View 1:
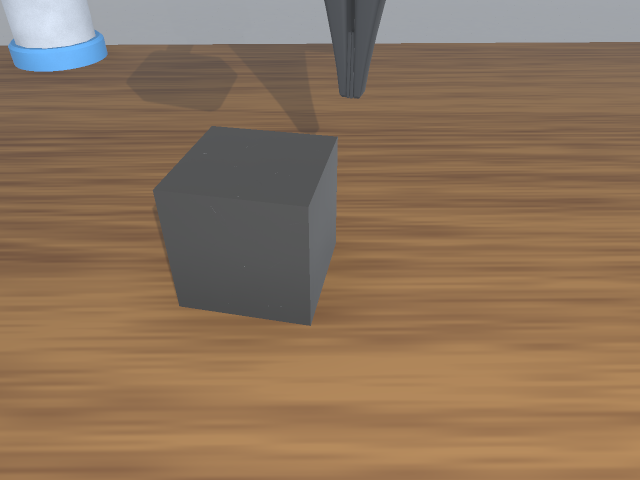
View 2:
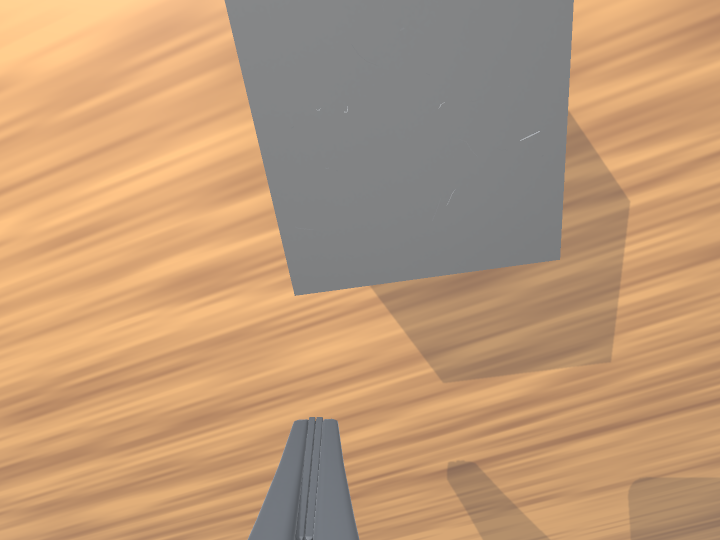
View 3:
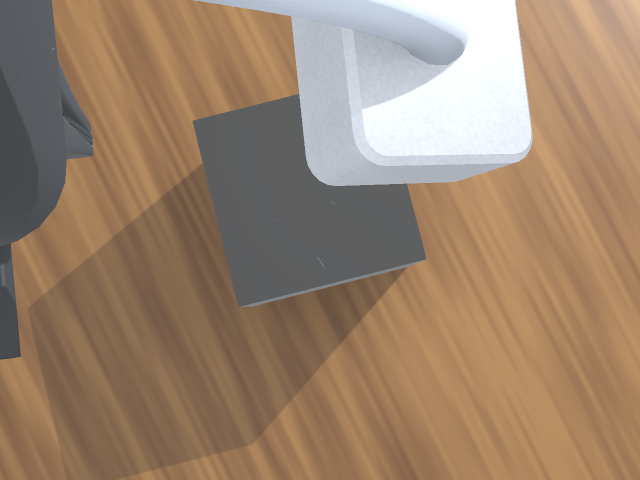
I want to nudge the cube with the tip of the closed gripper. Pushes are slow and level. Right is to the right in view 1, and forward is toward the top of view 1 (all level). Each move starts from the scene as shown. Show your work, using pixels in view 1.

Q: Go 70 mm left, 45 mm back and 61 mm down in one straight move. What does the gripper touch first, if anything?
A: Path of the gripper's tip: (352, 95) to (212, 247)
Height above the table: 67 mm to 6 mm
After 49 mm, a finger hits the cube at (291, 132).
Answer: The cube

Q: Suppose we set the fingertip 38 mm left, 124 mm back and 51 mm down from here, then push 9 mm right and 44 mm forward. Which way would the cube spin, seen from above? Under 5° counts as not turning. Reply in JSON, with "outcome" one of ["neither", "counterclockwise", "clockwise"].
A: Center of mass: (258, 221)
Path: (260, 357) to (290, 278)
Looking along the push, its line passes 19 mm right of the center of mass.
Pushing on the right turns it counterclockwise.
Answer: {"outcome": "counterclockwise"}

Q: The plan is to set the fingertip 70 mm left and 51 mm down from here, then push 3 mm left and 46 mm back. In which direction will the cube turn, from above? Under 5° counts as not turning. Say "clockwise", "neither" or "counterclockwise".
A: Center of mass: (258, 221)
Path: (224, 185) to (204, 232)
Looking along the push, its line passes 29 mm right of the center of mass.
Pushing on the right turns it counterclockwise.
Answer: counterclockwise

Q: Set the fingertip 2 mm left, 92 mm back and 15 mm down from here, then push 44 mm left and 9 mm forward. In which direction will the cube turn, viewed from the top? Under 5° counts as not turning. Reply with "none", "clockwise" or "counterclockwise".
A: Center of mass: (258, 221)
Path: (358, 224) to (243, 211)
Looking along the push, its line passes 25 mm left of the center of mass.
Pushing on the left turns it clockwise.
Answer: clockwise

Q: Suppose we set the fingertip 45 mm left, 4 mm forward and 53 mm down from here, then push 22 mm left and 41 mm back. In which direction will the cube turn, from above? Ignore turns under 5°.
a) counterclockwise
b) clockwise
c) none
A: Center of mass: (258, 221)
Path: (269, 183) to (218, 225)
Looking along the push, its line passes 30 mm right of the center of mass.
Pushing on the right turns it counterclockwise.
Answer: a

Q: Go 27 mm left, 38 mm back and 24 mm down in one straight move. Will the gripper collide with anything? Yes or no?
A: Path of the gripper's tip: (352, 95) to (297, 174)
Height above the table: 67 mm to 43 mm
After 36 mm, a finger hits the cube at (322, 135).
Answer: Yes
